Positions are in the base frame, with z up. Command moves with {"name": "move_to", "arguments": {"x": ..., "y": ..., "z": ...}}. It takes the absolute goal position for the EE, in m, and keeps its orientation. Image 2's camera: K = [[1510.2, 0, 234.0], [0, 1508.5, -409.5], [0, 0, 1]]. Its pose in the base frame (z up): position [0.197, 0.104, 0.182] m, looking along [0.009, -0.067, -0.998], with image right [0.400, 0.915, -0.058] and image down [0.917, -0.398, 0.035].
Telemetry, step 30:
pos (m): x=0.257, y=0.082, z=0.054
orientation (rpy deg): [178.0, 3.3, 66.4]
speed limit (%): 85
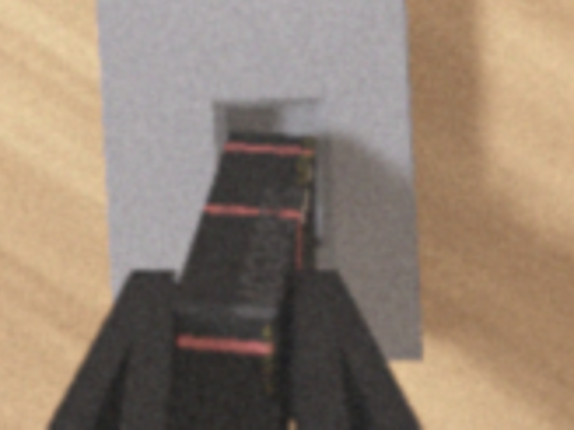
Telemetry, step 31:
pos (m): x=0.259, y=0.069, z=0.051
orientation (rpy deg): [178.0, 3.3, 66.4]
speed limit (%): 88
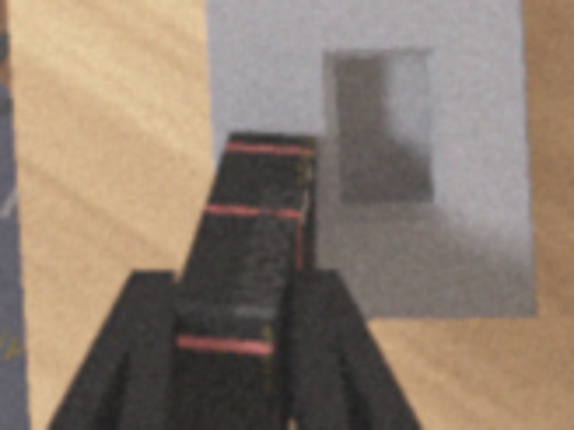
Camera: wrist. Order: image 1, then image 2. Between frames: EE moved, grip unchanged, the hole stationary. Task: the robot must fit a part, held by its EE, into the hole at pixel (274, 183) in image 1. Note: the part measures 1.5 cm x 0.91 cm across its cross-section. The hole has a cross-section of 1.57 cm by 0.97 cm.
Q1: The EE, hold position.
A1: {"name": "move_to", "arguments": {"x": 0.259, "y": 0.069, "z": 0.051}}
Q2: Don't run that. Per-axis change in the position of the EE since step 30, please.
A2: x=0.002, y=-0.013, z=-0.003
